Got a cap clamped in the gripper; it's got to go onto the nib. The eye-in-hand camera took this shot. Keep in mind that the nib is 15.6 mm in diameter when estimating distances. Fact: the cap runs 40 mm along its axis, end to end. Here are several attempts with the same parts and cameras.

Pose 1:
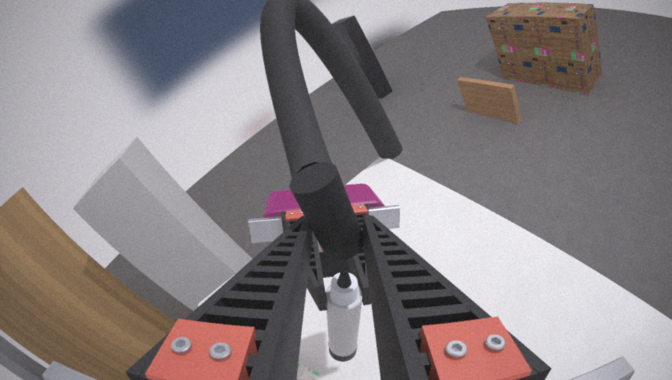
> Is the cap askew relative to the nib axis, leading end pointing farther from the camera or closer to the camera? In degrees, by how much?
0 deg
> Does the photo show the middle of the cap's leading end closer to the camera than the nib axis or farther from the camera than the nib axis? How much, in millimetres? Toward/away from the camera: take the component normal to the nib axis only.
Farther, 1.6 mm
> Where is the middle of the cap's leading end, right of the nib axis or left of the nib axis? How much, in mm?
Left, 0.4 mm
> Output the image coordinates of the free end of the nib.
(344, 274)
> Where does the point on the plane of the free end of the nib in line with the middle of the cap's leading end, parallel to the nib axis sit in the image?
(343, 271)

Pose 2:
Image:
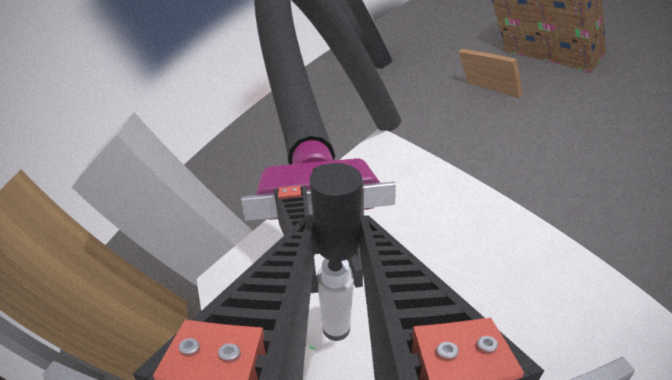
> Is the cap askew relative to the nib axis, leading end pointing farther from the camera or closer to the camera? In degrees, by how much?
Closer, 2 deg
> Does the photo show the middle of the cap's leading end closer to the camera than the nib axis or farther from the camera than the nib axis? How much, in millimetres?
Closer, 1.0 mm
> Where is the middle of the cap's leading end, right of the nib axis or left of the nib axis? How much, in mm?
Right, 1.4 mm
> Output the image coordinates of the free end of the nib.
(335, 257)
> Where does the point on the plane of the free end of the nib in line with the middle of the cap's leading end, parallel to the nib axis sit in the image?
(337, 258)

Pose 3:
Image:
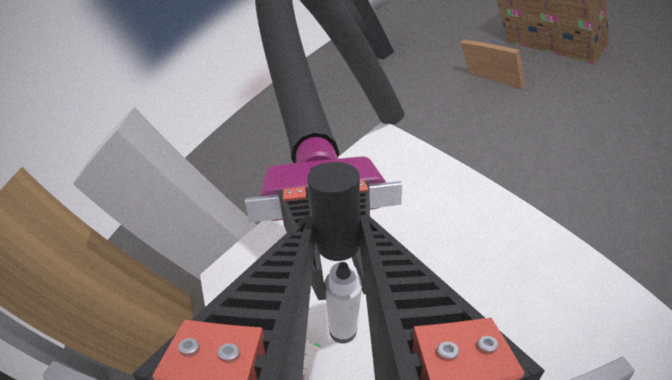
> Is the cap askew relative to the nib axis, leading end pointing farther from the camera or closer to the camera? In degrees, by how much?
Closer, 6 deg
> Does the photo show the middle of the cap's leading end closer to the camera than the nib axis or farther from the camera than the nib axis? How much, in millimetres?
Farther, 4.0 mm
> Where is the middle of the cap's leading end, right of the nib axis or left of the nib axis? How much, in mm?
Left, 2.3 mm
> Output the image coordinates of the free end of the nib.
(343, 265)
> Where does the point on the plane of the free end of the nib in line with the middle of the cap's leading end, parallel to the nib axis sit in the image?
(338, 258)

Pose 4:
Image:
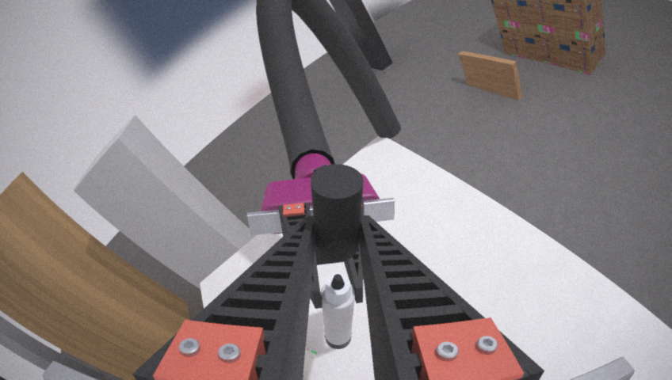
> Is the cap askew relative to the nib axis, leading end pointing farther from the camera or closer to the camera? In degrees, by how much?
0 deg
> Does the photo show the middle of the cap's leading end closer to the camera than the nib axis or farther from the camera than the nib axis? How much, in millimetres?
0.0 mm
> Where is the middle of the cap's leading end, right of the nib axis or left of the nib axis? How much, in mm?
0.0 mm
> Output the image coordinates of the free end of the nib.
(337, 277)
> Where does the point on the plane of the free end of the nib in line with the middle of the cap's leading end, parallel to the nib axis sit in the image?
(337, 277)

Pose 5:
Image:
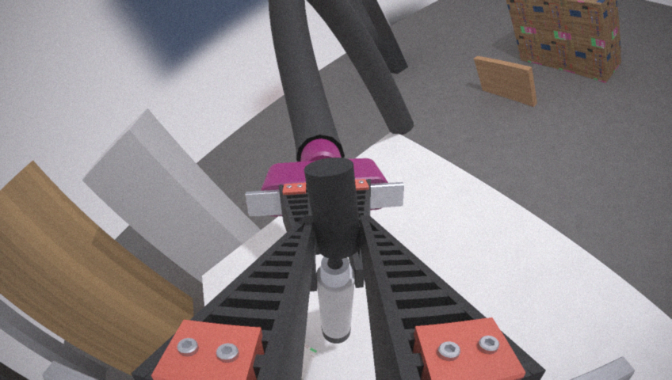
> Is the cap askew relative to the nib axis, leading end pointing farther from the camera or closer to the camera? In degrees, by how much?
Closer, 16 deg
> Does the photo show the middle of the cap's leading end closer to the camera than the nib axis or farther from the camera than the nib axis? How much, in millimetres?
Farther, 0.1 mm
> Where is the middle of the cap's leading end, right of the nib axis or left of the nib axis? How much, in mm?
Right, 2.1 mm
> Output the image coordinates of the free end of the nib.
(335, 254)
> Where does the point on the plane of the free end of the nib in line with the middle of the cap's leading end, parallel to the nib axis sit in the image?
(339, 254)

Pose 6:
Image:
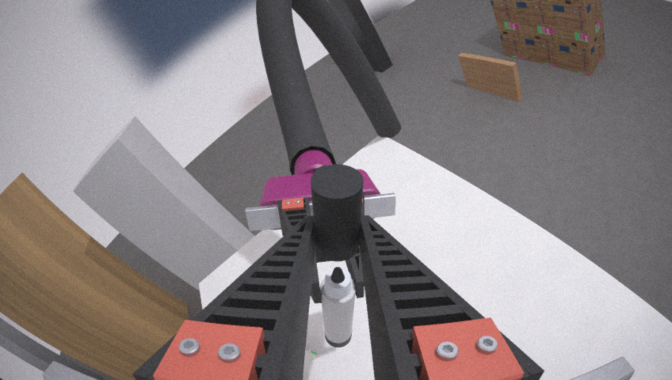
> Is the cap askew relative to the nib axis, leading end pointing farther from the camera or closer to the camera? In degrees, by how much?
Farther, 1 deg
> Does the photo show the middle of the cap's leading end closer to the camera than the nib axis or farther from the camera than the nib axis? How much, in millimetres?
Closer, 0.2 mm
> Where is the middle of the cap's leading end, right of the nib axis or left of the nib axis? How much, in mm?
0.0 mm
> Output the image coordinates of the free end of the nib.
(337, 270)
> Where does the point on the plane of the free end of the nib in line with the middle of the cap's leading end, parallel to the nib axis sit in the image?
(337, 270)

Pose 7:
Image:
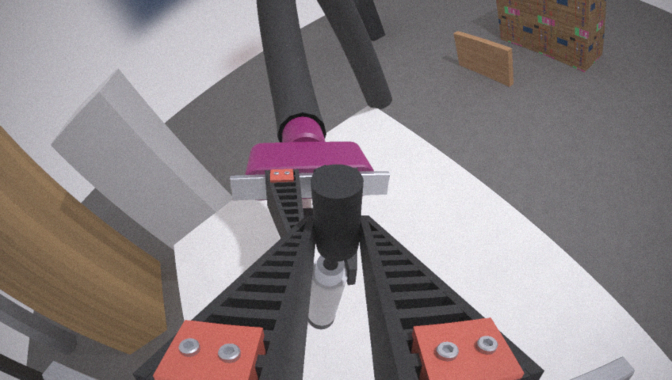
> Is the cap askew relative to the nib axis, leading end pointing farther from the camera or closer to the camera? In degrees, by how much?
Closer, 5 deg
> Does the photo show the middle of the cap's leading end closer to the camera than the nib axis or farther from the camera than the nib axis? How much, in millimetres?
Farther, 2.3 mm
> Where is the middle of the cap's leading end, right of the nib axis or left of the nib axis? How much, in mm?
Right, 1.5 mm
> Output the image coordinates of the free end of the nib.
(331, 256)
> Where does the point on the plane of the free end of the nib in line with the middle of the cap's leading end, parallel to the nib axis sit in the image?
(335, 253)

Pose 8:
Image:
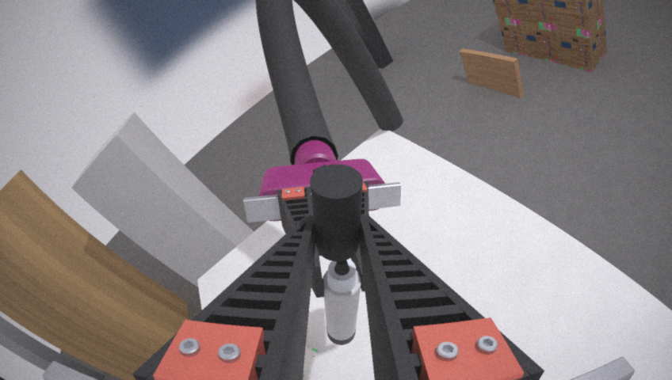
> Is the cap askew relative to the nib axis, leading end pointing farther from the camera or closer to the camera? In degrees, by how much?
0 deg
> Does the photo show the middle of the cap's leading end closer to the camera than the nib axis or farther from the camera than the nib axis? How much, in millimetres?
Farther, 3.4 mm
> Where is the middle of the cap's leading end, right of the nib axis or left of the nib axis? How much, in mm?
Left, 2.1 mm
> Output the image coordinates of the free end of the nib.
(342, 260)
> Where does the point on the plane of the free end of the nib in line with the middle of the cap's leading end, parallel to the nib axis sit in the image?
(337, 255)
